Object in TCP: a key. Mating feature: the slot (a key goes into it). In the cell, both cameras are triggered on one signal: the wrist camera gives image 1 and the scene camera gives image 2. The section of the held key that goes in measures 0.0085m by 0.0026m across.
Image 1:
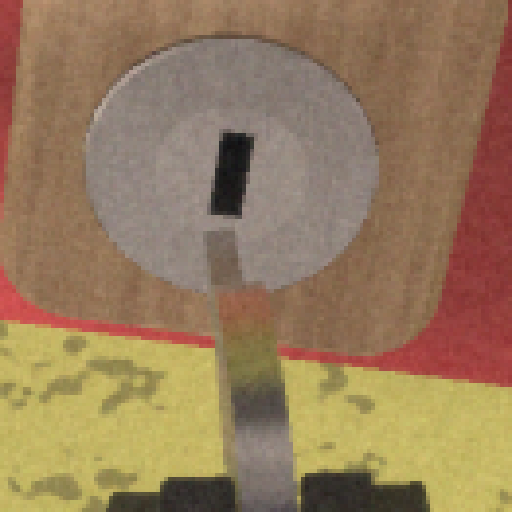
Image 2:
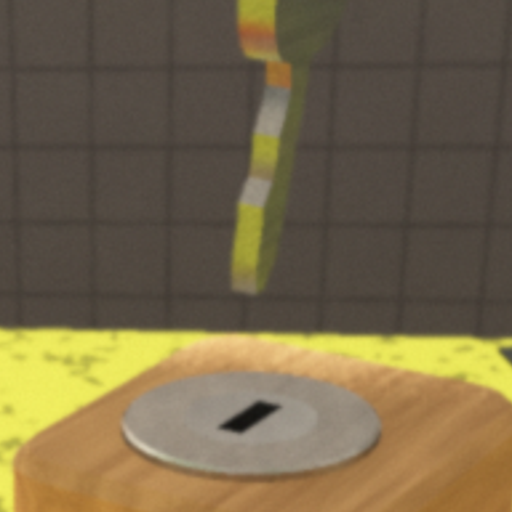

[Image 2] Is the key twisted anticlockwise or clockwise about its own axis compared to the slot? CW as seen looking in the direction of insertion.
anticlockwise
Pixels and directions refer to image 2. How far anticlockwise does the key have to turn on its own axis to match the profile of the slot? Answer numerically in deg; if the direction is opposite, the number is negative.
-12
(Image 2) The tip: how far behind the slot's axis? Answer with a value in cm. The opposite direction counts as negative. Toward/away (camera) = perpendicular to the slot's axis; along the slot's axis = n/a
0.01
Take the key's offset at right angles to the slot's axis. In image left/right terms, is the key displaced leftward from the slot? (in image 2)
Yes
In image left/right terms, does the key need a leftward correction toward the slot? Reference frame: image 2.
No
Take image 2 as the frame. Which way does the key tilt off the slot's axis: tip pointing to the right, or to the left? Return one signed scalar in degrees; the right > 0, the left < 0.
-7
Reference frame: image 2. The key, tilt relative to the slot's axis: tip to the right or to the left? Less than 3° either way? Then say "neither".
left
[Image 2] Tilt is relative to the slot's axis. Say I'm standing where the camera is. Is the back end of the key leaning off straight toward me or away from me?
Away
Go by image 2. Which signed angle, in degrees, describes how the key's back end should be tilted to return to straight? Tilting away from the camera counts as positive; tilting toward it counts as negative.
-3°
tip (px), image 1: [219, 258]
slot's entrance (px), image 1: [231, 174]
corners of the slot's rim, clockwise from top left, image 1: [221, 130], [255, 135], [241, 218], [208, 213]
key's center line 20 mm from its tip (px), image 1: [237, 371]
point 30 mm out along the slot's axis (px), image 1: [221, 356]
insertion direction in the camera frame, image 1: [-0.06, -0.53, 0.84]
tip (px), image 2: [247, 289]
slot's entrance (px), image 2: [250, 417]
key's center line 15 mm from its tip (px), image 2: [272, 147]
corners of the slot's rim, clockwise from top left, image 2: [215, 428], [258, 400], [283, 406], [241, 434]
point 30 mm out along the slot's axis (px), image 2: [260, 144]
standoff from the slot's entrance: 1.46 cm
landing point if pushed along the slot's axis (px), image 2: [243, 417]
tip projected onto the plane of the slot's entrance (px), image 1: [224, 176]
